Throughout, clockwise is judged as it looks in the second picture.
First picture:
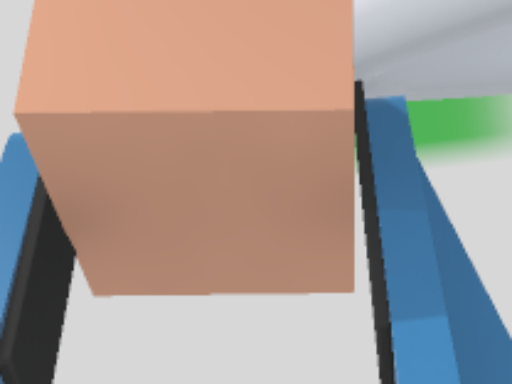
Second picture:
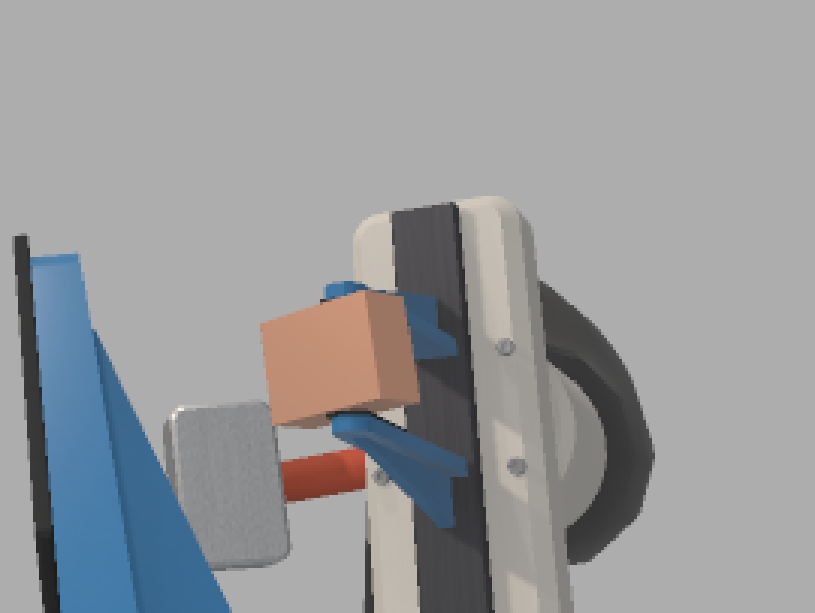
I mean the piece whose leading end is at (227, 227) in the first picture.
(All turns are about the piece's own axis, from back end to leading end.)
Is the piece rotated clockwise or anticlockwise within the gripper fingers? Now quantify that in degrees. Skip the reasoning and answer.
anticlockwise, 4°
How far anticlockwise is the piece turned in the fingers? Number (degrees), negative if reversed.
4
